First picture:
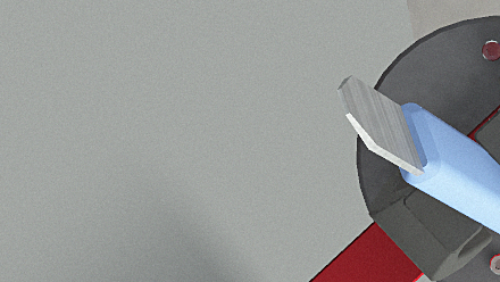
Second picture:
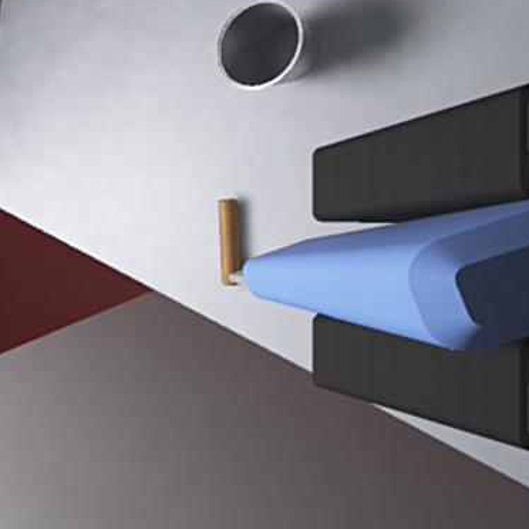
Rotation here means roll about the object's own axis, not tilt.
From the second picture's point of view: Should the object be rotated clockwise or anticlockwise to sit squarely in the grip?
Clockwise
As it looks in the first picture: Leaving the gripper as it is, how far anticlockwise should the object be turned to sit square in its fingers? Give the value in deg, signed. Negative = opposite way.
20
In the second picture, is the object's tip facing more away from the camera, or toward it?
Away
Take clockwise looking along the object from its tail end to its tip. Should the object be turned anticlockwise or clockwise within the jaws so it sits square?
Clockwise
